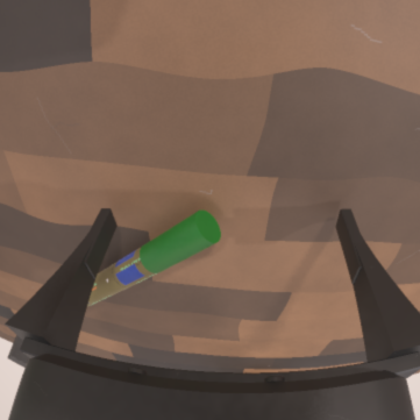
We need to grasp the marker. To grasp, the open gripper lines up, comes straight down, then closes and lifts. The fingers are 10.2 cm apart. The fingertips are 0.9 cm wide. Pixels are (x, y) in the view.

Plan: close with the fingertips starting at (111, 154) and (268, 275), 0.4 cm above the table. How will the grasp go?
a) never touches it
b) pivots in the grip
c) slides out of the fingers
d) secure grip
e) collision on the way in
d
